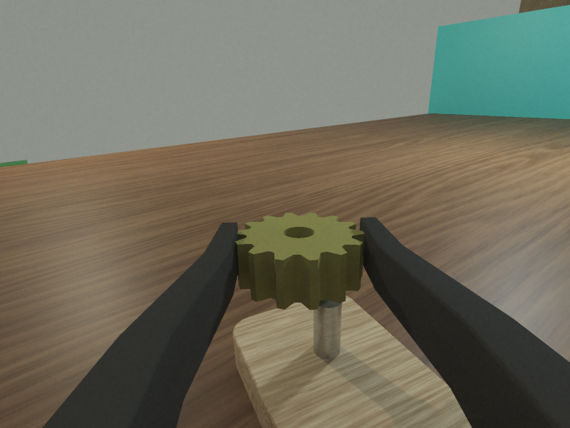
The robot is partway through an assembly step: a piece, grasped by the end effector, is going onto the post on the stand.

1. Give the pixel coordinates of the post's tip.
x=327, y=299
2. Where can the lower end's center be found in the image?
x=299, y=274
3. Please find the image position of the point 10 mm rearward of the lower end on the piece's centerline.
x=299, y=251
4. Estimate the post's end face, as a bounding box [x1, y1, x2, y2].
[313, 291, 342, 307]
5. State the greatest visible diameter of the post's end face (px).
29 px
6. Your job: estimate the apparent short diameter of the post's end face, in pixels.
17 px
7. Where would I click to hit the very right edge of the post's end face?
x=342, y=299
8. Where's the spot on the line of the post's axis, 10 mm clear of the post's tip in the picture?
x=328, y=278
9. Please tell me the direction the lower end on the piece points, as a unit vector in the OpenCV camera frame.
[0.03, 0.95, 0.31]
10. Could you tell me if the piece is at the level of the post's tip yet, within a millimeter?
no
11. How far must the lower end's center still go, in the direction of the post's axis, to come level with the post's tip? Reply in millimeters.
10.3 mm
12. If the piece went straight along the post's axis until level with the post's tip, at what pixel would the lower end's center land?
x=299, y=295
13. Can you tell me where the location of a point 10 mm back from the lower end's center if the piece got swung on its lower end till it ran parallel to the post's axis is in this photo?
x=299, y=252
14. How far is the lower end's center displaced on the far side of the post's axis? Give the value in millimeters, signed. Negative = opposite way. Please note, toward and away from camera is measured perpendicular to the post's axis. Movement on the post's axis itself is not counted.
2.0
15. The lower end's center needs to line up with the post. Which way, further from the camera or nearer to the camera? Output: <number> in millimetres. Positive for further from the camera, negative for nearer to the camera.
-2.0
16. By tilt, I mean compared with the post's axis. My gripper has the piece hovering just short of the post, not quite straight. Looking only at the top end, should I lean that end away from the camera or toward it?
Toward the camera.
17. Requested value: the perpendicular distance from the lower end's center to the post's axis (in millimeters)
11.7 mm
